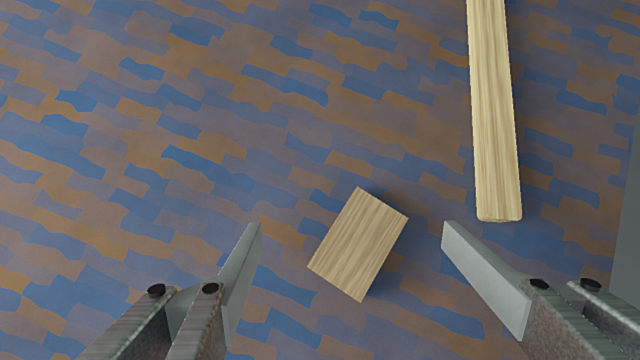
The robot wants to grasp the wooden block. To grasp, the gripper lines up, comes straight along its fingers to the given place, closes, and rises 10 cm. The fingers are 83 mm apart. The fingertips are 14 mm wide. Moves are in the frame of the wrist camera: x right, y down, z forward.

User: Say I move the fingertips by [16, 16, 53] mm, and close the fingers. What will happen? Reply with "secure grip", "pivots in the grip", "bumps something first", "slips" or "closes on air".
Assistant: secure grip
